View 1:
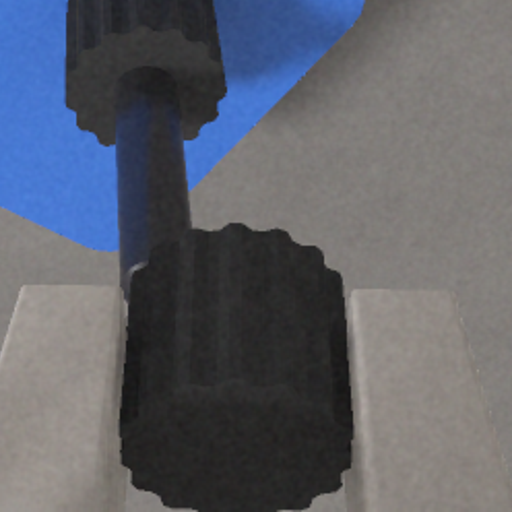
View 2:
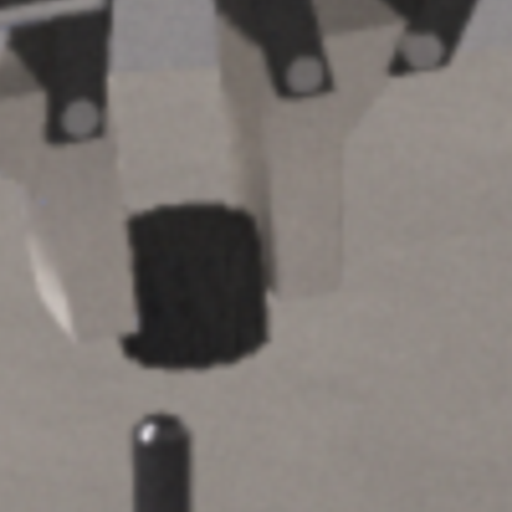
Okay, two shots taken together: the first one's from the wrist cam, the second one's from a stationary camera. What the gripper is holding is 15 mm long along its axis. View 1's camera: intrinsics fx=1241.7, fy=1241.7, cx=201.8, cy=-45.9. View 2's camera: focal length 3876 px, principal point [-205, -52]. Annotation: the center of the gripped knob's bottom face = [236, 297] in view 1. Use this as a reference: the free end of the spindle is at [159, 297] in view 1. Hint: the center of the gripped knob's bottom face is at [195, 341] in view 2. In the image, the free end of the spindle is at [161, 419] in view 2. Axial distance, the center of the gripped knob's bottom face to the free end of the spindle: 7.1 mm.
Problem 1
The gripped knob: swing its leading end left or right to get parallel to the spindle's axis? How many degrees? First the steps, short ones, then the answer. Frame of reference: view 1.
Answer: Leading end at [236, 297]
10 mm back along its center line: [236, 397]
If it were straight, that would be at [249, 393]
The difference has a component of 13.8 px left
At about 12.43 px/mm, that's 13.8 / 12.43 = 1.1 mm
Its rear end leans asin(1.1 / 10) = 6° that way, so its leading end points right
So: left, 6 degrees
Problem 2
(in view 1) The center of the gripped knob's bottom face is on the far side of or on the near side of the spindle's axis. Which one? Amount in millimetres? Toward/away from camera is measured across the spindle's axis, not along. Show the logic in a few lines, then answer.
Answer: View 1: leading end at [236, 297], spindle at [159, 297]
View 2: leading end at [195, 341], spindle at [161, 419]
Let g be the gap along the axis, d the offset away from view 1's camera, and s the offset to the right in view 1
s ≈ 6.9 mm
In view 1 it looks 0.5 mm out along the axis: 0.74 g + 0.67 d - 0.03 s = 0.5
In view 2 it looks 9.8 mm out along the axis: 0.94 g - 0.33 d + 0.11 s = 9.8
Solving: g = 7.2 mm, d = -6.9 mm
So: near side, 6.9 mm
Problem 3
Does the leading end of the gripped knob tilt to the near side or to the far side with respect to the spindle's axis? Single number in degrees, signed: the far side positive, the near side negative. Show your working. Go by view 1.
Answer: If it were straight, the gripped knob would be seen about 48° from end-on
It's seen about 51° from end-on
Its rear end leans 51 - 48 = 3° to the far side, so its leading end points to the near side
So: -3
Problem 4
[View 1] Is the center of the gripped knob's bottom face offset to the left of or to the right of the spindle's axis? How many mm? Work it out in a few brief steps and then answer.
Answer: Leading end at [236, 297], spindle at [159, 297]
Gap along the axis ≈ 7.1 mm
Pushed straight on, it lands at [228, 237]
Its miss has a component of 74.5 px right
Scale that way ≈ 10.72 px/mm
Offset = 74.5 / 10.72 = 6.9 mm
So: right, 6.9 mm
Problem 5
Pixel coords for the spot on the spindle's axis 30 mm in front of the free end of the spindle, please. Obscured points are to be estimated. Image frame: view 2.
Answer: [158, 186]
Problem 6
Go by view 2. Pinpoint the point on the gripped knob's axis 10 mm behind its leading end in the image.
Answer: [187, 267]
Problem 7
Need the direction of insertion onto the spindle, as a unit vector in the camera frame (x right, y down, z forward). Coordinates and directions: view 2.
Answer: [0.03, 0.97, 0.23]
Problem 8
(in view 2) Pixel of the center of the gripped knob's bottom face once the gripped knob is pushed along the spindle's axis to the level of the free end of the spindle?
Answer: [195, 395]
